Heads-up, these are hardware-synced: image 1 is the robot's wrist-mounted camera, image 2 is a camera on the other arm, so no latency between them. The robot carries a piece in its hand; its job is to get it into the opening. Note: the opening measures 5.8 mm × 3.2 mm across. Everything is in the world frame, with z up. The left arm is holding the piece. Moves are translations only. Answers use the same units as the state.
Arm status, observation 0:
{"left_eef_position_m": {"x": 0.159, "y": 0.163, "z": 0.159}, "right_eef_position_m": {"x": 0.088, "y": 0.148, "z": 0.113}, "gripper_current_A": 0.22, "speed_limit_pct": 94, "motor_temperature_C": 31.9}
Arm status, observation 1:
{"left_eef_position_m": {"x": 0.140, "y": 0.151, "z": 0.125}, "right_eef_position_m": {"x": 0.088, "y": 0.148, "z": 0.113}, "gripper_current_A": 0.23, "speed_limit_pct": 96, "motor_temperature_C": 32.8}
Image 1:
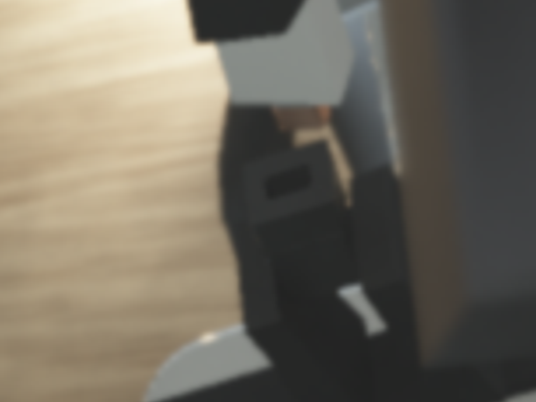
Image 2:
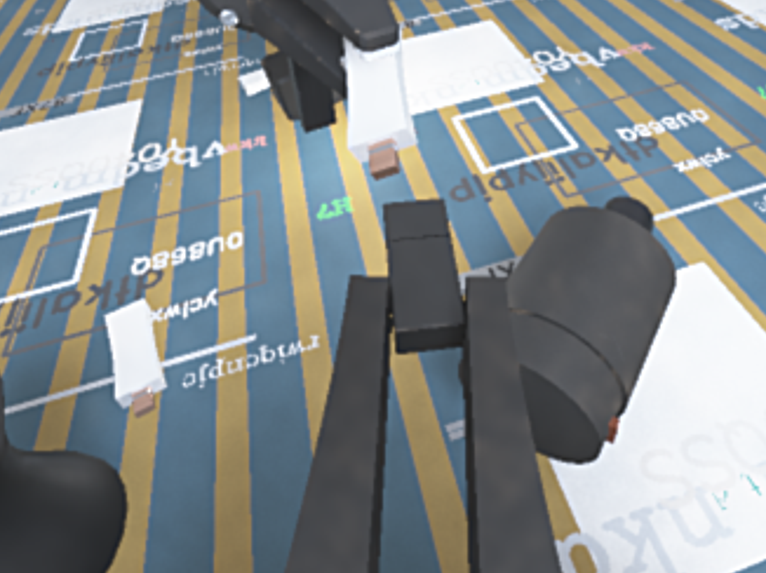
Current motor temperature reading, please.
32.8 C
